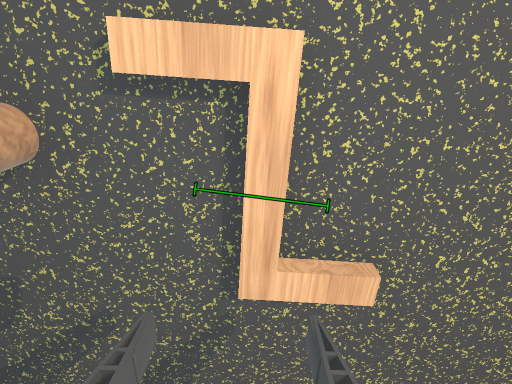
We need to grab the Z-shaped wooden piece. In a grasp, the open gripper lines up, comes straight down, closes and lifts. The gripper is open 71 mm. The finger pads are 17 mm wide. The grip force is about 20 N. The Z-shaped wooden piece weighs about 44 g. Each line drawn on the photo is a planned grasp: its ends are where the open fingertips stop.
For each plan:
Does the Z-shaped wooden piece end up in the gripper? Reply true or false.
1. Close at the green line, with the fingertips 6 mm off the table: true
